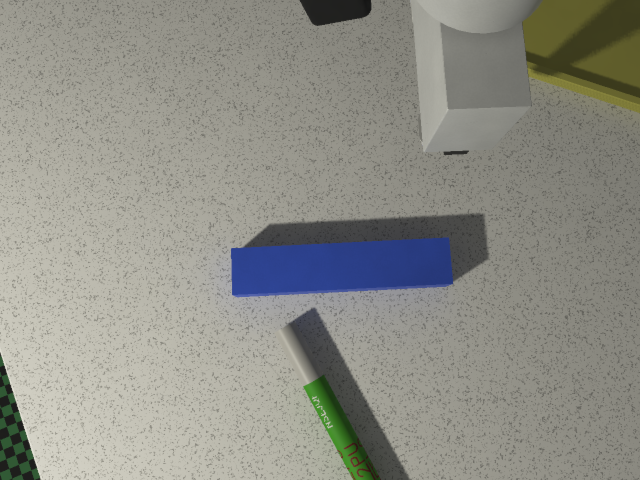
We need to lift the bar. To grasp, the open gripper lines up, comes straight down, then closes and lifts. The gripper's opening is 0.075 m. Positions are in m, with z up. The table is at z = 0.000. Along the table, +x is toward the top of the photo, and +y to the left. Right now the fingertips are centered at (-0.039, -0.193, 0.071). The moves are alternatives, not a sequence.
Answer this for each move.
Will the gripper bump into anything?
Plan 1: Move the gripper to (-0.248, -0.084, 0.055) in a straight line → No
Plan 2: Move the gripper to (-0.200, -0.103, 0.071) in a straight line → No
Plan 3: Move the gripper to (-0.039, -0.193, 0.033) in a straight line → No
